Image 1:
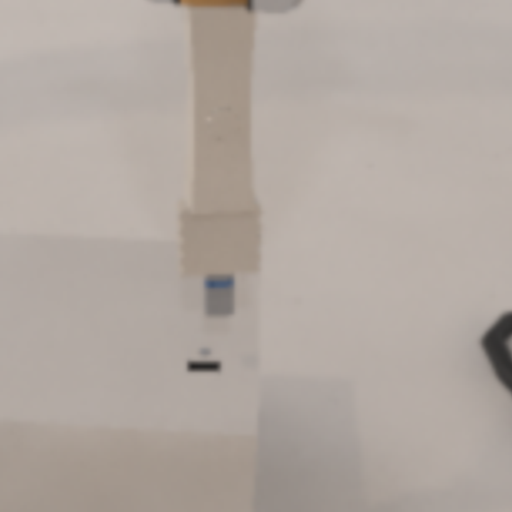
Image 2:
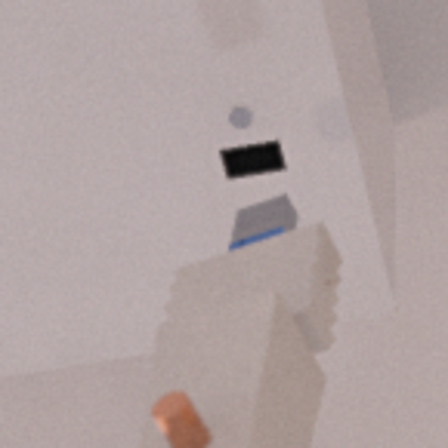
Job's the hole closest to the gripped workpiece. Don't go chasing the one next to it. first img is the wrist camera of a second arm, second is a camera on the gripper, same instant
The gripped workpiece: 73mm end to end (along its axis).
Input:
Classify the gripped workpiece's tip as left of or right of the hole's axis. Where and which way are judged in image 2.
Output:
Right
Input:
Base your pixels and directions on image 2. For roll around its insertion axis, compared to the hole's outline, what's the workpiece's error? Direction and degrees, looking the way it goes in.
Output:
Counterclockwise 11.3°
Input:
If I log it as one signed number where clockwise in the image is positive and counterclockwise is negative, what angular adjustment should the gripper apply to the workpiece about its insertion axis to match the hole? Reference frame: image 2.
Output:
11.3°
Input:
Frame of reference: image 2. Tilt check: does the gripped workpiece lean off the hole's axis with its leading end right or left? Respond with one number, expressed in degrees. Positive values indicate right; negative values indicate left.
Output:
2.0
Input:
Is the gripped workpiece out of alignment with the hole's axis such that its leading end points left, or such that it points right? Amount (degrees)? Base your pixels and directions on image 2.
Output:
Right, 2.0°
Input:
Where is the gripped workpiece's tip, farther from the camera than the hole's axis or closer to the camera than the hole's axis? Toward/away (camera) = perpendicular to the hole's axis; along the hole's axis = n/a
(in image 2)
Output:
Closer
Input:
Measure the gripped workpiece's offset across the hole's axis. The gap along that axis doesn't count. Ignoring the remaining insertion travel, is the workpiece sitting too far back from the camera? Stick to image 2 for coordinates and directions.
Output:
No.
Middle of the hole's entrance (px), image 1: [203, 366]
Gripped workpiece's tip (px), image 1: [218, 312]
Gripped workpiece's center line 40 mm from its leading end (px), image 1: [218, 64]
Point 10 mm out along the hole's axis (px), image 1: [205, 311]
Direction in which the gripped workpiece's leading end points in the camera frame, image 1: [0.02, 0.89, 0.46]
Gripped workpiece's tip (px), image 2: [268, 211]
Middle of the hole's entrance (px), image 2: [253, 160]
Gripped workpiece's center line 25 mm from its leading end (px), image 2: [232, 410]
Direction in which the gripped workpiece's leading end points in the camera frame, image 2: [0.02, -0.52, 0.85]
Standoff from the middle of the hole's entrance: 9.7 mm
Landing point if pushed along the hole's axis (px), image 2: [274, 151]
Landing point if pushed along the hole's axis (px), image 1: [216, 365]
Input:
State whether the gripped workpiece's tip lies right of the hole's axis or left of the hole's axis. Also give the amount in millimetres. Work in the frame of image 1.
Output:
Right, 2.1 mm
